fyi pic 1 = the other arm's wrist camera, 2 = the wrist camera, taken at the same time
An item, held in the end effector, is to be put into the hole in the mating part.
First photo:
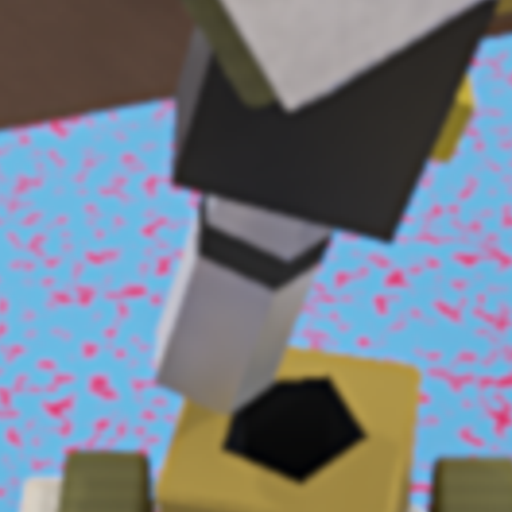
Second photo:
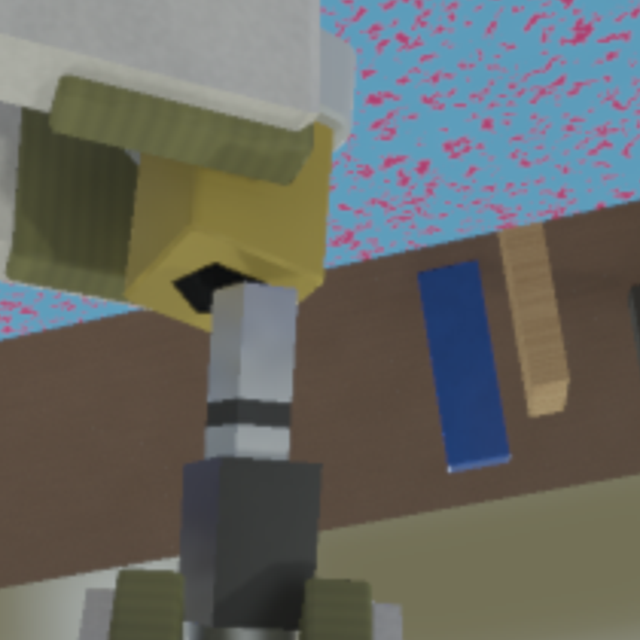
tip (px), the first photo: (207, 372)
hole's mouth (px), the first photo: (292, 425)
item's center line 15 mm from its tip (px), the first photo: (285, 158)
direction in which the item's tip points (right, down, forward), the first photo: [-0.32, 0.65, 0.69]
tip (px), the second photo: (259, 292)
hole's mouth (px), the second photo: (221, 291)
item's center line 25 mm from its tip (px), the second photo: (243, 587)
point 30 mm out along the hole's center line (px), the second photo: (190, 613)
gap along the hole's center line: 2.4 mm
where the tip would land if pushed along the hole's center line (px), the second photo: (261, 268)
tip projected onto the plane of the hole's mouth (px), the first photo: (209, 399)

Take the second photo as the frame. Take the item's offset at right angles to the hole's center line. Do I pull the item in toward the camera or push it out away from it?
Push it out away from the camera, 4.2 mm.

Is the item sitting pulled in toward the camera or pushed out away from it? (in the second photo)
Pulled in toward the camera, 4.2 mm.

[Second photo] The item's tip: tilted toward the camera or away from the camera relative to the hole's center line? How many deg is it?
toward, 20 deg

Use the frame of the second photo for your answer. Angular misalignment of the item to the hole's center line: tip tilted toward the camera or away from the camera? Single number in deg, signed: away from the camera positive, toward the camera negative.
-20

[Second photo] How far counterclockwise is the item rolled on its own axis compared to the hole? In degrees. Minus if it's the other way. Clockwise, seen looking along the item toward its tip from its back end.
+11
